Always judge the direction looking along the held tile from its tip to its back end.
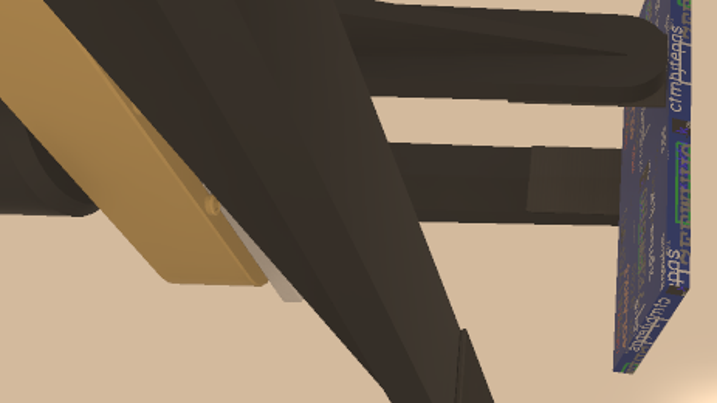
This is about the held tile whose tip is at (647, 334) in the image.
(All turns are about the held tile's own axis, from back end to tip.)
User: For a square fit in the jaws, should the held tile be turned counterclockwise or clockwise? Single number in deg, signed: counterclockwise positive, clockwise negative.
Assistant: 15
